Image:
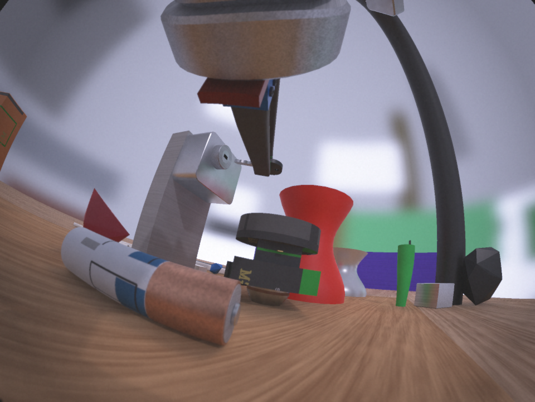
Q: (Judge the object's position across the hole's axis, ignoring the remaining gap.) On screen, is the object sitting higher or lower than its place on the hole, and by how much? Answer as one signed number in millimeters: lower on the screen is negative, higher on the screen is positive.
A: -4 mm

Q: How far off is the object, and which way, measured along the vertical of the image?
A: 4 mm toward the bottom

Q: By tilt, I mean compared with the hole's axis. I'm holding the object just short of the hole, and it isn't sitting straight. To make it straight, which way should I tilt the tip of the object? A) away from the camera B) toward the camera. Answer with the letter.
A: A

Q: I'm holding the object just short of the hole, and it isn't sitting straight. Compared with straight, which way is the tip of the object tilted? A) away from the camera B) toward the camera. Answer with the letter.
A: B

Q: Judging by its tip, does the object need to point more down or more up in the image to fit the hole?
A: down

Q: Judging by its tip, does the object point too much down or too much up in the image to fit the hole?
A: up

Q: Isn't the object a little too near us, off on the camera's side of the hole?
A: No
